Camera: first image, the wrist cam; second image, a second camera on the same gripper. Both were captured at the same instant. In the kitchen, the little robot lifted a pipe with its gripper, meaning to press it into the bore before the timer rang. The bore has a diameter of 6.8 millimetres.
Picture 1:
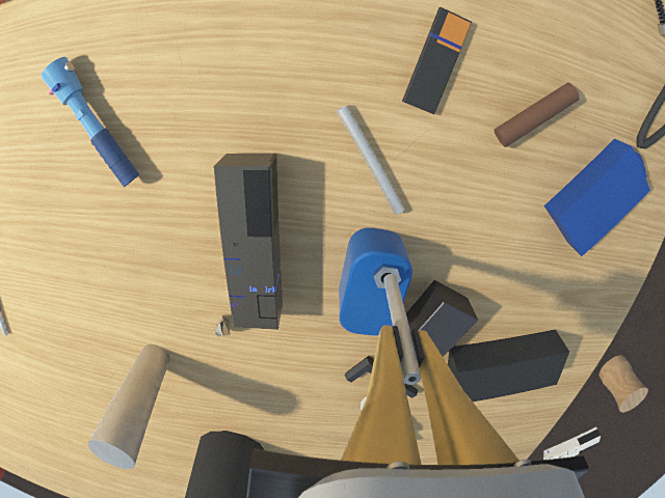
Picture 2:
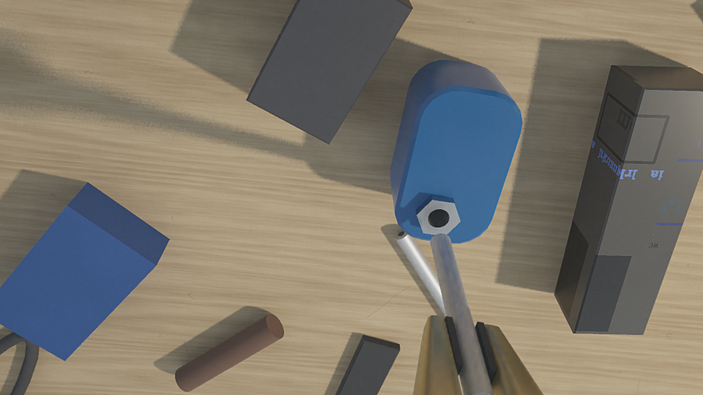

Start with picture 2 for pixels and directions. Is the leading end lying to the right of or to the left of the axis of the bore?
Left
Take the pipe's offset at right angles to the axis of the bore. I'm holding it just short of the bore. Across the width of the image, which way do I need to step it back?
To the right.
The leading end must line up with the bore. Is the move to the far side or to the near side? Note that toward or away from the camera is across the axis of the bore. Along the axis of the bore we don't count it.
Near side
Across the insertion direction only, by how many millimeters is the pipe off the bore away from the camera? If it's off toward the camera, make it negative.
+3.9 mm
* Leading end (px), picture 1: (390,279)
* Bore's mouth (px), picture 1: (387,278)
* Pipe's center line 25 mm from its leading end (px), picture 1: (397,312)
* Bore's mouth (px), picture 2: (438,218)
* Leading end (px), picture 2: (440,242)
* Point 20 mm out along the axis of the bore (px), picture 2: (448,254)
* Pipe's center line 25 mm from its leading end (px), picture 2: (453,292)
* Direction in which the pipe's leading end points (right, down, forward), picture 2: [0.00, -0.48, 0.88]
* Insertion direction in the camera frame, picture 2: [0.00, -0.48, 0.88]
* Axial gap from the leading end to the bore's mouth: 0.73 cm
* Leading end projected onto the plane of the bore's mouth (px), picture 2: (437,229)
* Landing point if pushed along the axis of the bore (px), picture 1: (388,271)
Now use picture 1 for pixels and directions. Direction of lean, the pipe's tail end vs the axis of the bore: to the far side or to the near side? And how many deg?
0°
